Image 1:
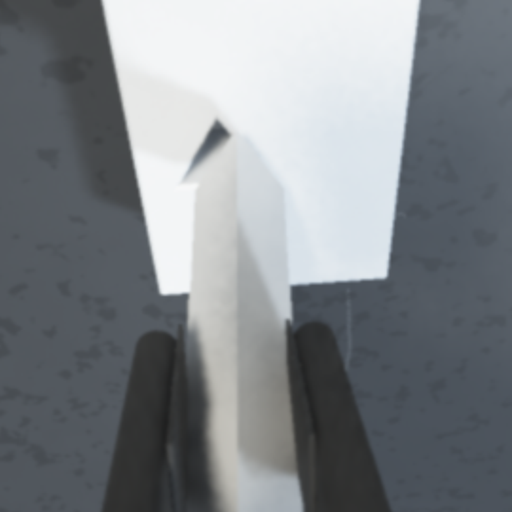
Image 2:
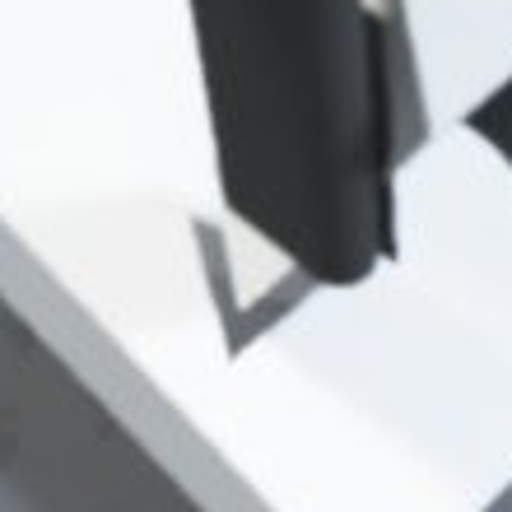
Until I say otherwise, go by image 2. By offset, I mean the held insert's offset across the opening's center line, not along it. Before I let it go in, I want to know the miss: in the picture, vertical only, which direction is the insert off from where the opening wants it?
Up

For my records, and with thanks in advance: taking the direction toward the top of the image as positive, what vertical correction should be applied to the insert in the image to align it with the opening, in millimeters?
-4 mm

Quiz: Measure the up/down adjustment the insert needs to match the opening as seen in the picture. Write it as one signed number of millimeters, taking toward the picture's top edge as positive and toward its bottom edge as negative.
-4 mm

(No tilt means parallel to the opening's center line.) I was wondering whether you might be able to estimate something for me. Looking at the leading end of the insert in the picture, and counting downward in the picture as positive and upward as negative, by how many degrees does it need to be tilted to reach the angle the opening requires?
+3.9°

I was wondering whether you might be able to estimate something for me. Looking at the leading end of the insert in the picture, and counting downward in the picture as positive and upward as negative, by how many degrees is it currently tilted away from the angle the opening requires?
-3.9°
